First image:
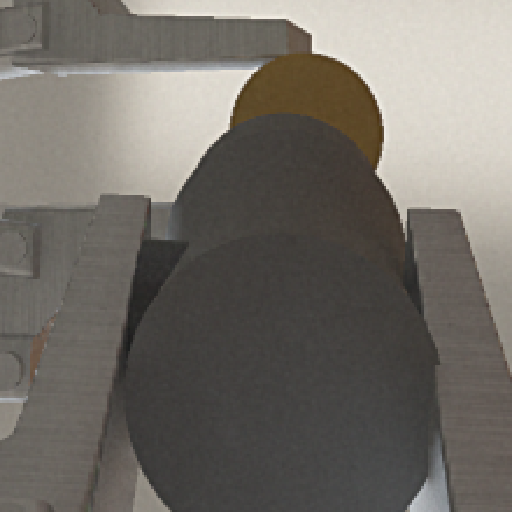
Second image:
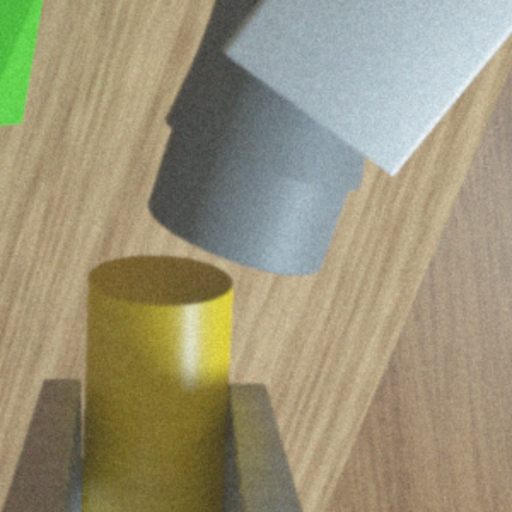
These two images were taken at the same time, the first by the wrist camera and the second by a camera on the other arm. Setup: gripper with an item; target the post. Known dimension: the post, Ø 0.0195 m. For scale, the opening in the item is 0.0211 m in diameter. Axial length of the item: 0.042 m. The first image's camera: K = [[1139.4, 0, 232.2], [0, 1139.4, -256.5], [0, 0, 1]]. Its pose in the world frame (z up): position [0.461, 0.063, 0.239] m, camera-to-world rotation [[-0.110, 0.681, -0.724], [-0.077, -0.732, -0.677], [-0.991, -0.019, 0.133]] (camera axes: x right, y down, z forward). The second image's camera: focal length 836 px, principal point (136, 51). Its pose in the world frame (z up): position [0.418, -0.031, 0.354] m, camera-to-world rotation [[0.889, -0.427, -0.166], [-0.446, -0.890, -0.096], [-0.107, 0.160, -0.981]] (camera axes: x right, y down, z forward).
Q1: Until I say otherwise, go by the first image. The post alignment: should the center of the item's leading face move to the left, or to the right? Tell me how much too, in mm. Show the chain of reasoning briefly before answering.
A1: Leading end at (285, 214), post at (306, 131)
Gap along the axis ≈ 7.4 mm
Pushed straight on, it lands at (284, 210)
Its miss has a component of 23.2 px to the left
Scale that way ≈ 7.99 px/mm
Offset = 23.2 / 7.99 = 2.9 mm
Answer: 2.9 mm right
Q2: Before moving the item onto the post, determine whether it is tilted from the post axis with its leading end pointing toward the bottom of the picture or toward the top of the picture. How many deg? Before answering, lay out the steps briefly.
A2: Leading end at (285, 214)
30 mm back along its center line: (284, 330)
If it were straight, that would be at (287, 236)
The difference has a component of 95.6 px toward the bottom of the picture
At about 11.91 px/mm, that's 95.6 / 11.91 = 8.0 mm
Its tail end leans asin(8.0 / 30) = 15° that way, so its leading end points toward the top of the picture
Answer: 15 deg up
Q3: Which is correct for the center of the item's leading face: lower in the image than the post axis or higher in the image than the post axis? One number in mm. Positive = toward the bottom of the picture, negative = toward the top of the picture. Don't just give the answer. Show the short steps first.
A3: Leading end at (285, 214), post at (306, 131)
Gap along the axis ≈ 7.4 mm
Pushed straight on, it lands at (284, 210)
Its miss has a component of 78.6 px toward the bottom of the picture
Scale that way ≈ 8.52 px/mm
Offset = 78.6 / 8.52 = 9.2 mm
Answer: 9.2
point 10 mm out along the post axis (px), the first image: (308, 131)
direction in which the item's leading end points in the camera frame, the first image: [0.05, 0.06, 1.00]
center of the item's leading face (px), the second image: (233, 234)
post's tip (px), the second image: (160, 278)
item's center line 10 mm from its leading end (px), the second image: (257, 162)
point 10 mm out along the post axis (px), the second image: (163, 205)
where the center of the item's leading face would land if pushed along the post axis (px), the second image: (230, 289)
